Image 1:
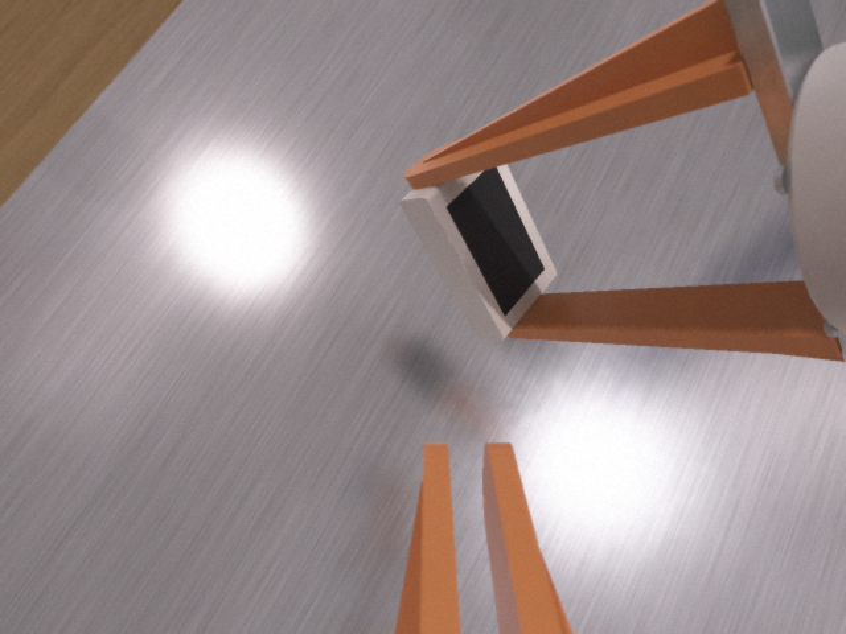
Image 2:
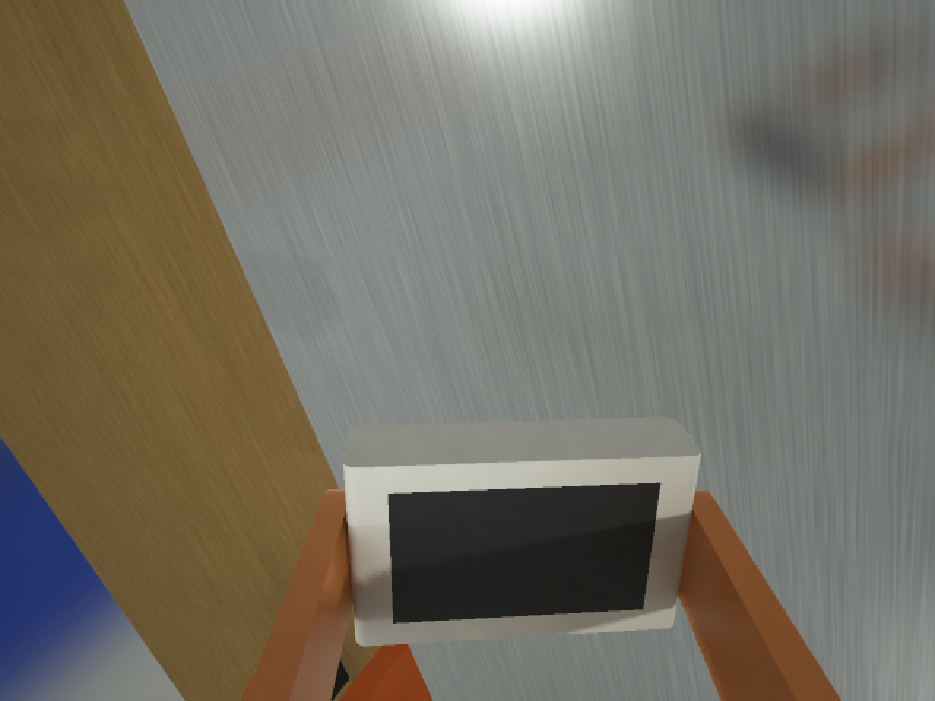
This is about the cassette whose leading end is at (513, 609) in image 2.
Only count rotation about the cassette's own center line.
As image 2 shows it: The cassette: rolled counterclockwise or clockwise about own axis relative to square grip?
counterclockwise
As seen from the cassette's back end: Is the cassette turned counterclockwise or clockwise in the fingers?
counterclockwise
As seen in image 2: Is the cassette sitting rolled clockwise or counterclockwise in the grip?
counterclockwise
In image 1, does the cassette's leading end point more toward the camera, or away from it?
toward
